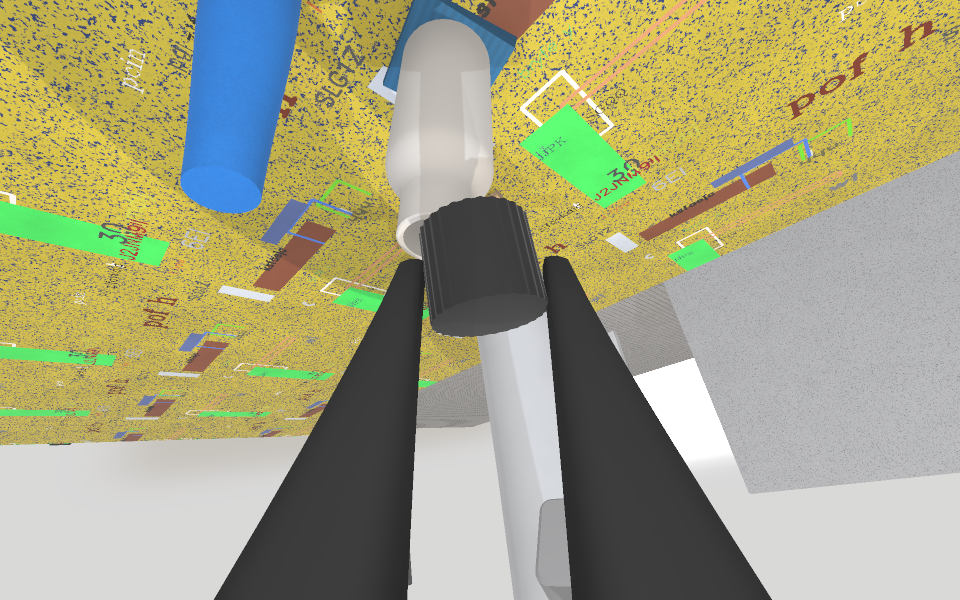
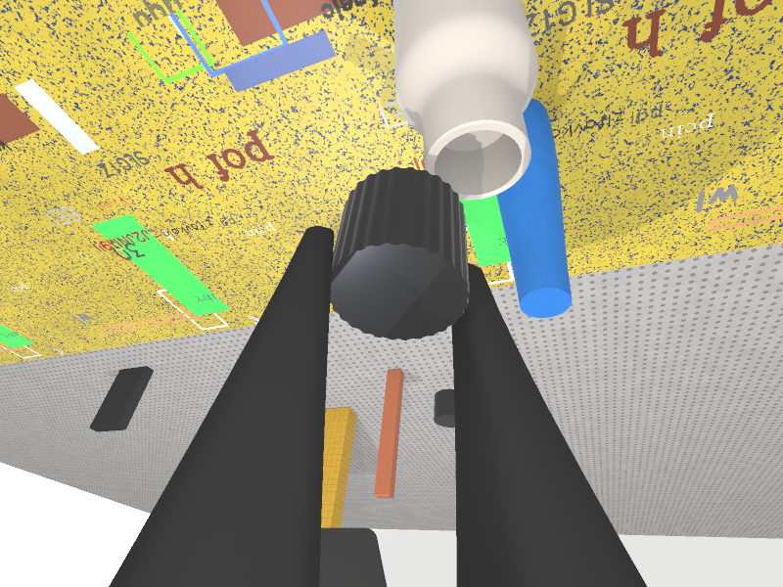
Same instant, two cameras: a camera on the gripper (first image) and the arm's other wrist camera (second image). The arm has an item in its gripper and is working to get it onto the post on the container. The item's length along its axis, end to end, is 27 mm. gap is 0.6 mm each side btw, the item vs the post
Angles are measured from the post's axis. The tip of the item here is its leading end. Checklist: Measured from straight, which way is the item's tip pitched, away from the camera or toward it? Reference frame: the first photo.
The tip is pitched 8° toward the camera.

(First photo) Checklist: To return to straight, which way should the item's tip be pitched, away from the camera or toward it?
The tip should be pitched 8° away from the camera.

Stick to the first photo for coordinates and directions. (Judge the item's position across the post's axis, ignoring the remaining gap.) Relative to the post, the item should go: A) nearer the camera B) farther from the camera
B

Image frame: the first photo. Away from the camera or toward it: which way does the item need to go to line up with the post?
away

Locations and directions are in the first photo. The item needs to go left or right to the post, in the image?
Left

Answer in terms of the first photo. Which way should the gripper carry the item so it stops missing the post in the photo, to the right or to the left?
It should carry it to the left.

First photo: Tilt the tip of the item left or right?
Right

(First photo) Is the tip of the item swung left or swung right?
It's swung left.

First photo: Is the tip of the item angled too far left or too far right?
Too far left
